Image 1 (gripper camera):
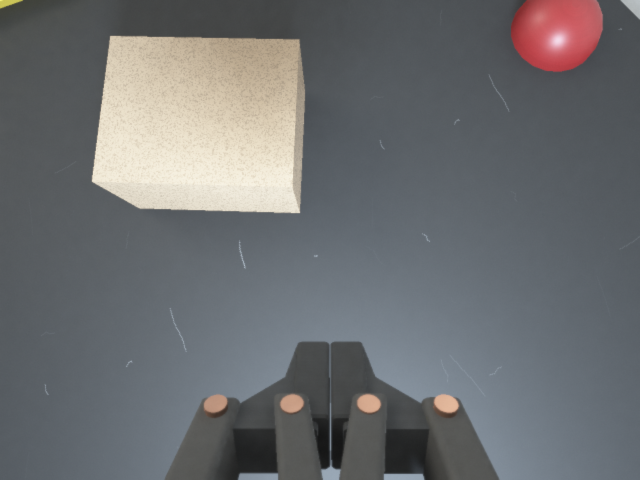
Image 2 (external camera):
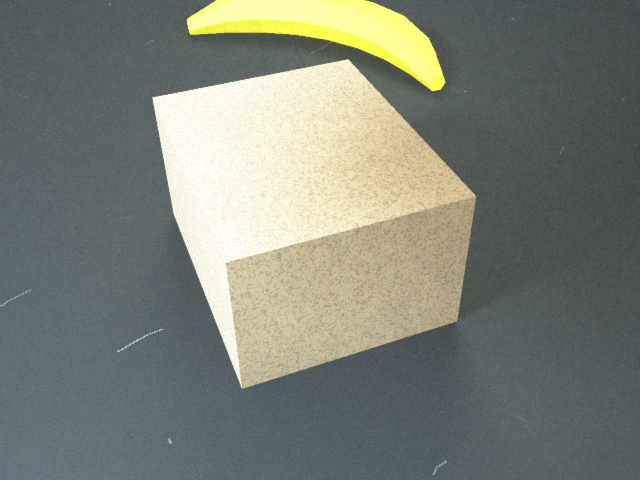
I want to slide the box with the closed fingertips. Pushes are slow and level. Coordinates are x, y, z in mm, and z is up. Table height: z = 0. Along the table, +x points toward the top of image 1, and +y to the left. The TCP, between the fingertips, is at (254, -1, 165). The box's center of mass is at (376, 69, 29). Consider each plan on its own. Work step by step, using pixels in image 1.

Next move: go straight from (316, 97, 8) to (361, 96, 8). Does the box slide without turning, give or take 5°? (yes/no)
Center of mass: (212, 131)
Path: (172, 236) to (178, 167)
Looking along the push, its line passes 26 mm left of the center of mass.
Pushing on the left turns it clockwise.
Answer: no

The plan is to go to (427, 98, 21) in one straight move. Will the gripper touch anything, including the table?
Path of the gripper's tip: (330, 366) to (173, 61)
Height above the table: 165 mm to 21 mm
After 175 mm, a finger hits the box at (199, 118).
Answer: Yes

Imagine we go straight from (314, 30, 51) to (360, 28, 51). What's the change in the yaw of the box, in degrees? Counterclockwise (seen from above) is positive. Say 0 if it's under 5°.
Center of mass: (212, 131)
Path: (269, 224) to (274, 141)
Looking along the push, its line passes 41 mm right of the center of mass.
Pushing on the right turns it counterclockwise.
Answer: 21

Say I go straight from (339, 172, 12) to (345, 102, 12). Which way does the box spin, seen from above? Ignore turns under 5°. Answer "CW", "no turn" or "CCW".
Center of mass: (212, 131)
Path: (54, 199) to (164, 189)
Looking along the push, its line passes 28 mm right of the center of mass.
Pushing on the right turns it counterclockwise.
Answer: CCW
